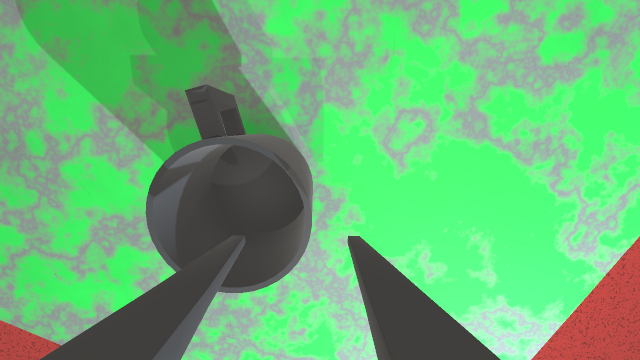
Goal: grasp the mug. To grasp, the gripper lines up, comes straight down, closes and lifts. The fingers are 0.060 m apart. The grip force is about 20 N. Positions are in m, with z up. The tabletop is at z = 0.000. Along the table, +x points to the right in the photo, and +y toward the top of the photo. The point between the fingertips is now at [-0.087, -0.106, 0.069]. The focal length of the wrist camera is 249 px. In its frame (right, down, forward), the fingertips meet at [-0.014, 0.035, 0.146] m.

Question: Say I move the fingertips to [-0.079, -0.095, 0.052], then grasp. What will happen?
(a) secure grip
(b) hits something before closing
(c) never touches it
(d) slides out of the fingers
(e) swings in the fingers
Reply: a

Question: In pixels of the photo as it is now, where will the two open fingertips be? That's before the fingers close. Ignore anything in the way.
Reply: [263, 211] and [356, 212]
